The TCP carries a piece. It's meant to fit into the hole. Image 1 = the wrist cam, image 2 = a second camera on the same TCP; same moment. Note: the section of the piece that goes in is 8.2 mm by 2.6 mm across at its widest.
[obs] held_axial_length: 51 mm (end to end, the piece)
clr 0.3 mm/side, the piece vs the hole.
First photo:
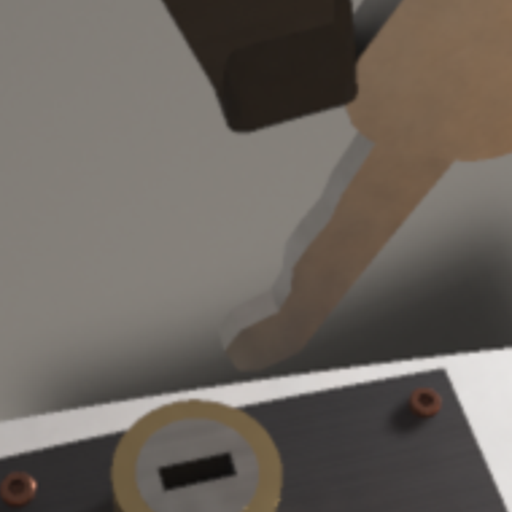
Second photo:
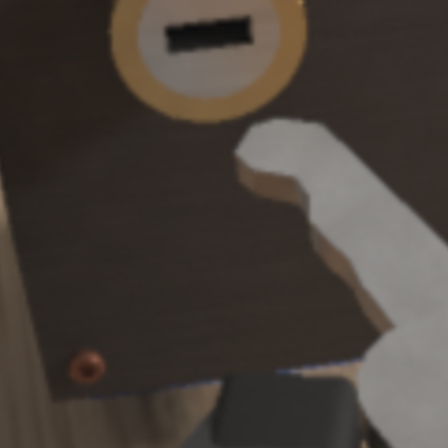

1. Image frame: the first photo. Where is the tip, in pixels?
[245, 358]
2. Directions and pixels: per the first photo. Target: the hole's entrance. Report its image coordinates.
[197, 471]
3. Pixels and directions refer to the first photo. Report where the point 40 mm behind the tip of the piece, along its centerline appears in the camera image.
[484, 48]
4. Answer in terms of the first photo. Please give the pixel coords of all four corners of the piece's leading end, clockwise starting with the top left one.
[231, 347], [253, 348], [260, 370], [237, 369]
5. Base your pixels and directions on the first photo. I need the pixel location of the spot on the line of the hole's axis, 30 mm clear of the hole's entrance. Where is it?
[214, 306]
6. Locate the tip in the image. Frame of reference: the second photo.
[265, 135]
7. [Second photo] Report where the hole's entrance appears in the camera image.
[208, 34]
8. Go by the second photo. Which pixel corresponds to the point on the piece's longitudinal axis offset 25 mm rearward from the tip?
[410, 287]
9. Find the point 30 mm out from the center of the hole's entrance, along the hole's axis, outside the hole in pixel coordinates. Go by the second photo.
[230, 193]
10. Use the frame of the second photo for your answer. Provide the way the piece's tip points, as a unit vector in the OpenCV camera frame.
[-0.56, -0.45, 0.70]
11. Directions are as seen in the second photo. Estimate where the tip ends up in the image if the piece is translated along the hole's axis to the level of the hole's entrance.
[246, 32]
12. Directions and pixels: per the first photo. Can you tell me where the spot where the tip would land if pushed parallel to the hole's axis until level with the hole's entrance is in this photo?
[229, 466]
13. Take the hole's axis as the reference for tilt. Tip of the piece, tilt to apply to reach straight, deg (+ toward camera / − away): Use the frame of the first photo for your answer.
-5°
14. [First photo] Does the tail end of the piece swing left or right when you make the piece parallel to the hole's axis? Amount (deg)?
Left, 19°
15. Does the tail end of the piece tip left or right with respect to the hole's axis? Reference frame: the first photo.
Right
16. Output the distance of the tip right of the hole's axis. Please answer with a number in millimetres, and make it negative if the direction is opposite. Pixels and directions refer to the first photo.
3.6
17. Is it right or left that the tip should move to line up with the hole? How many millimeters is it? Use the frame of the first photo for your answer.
Left, 3.6 mm
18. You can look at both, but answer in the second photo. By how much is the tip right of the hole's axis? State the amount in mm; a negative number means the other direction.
3.7
